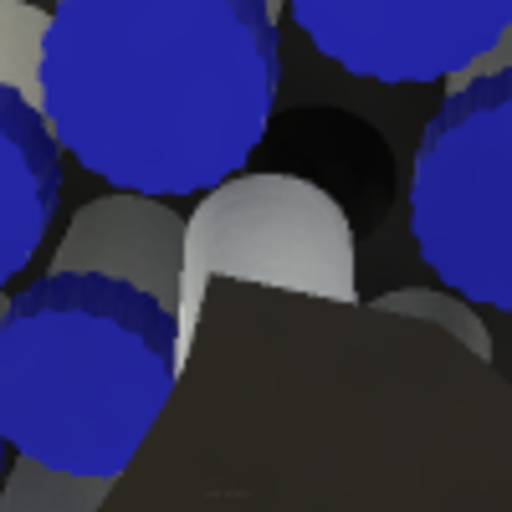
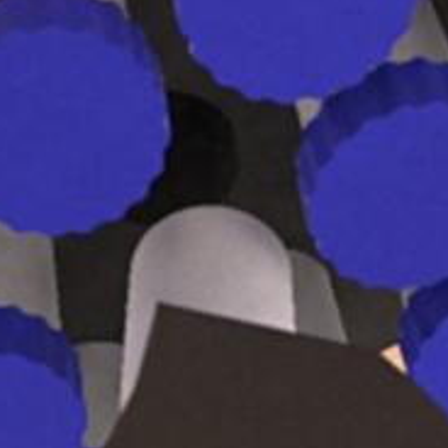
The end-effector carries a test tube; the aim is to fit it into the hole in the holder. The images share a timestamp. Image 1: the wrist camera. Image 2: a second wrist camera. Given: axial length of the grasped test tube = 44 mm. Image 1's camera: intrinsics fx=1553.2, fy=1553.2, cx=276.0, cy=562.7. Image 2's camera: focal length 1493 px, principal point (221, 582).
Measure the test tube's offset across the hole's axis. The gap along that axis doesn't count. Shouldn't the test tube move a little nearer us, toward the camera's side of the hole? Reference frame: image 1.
No
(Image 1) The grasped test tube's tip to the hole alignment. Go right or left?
right
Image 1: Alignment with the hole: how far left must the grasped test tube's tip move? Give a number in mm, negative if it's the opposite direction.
-3
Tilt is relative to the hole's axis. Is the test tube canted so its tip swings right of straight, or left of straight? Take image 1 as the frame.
Left
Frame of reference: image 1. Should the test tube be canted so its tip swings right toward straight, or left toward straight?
Right
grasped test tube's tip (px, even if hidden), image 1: (268, 241)
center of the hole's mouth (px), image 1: (318, 179)
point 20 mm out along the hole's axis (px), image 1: (293, 282)
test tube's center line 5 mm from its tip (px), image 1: (268, 273)
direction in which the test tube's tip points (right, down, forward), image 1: [0.00, -0.70, 0.71]
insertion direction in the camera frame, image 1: [0.13, -0.64, 0.76]
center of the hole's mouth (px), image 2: (163, 161)
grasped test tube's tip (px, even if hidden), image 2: (211, 271)
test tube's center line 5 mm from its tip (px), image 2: (210, 302)
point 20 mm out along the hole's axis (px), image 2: (186, 288)
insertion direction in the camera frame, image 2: [-0.13, -0.75, 0.65]
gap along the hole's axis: 16 mm
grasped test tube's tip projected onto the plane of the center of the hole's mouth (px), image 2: (191, 173)
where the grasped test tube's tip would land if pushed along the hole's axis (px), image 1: (290, 162)
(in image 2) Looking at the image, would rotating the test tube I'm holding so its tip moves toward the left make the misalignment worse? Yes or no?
No
